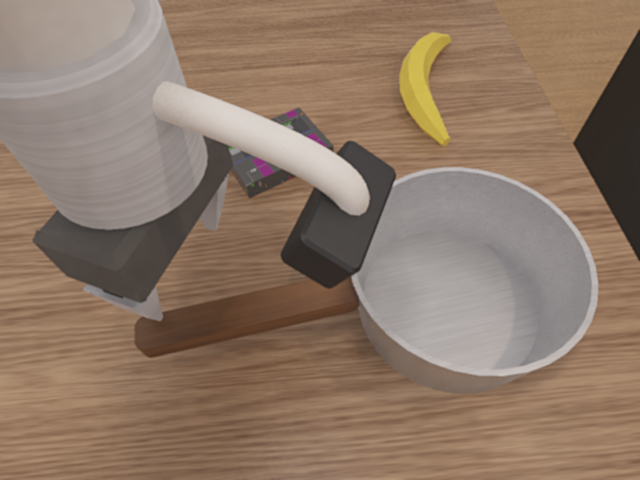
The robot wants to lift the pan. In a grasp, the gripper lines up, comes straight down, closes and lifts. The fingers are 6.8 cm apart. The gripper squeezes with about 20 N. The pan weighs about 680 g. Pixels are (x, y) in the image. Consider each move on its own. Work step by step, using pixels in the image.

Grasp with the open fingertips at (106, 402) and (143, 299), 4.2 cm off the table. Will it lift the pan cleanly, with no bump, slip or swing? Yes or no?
Way in: clear.
Between the pads: nothing. They close 0.7 cm to the side of it.
Answer: No

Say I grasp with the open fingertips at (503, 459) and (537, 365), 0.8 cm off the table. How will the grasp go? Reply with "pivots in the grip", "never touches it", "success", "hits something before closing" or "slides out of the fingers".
Way in: a finger hits the pan at (576, 331).
Answer: hits something before closing
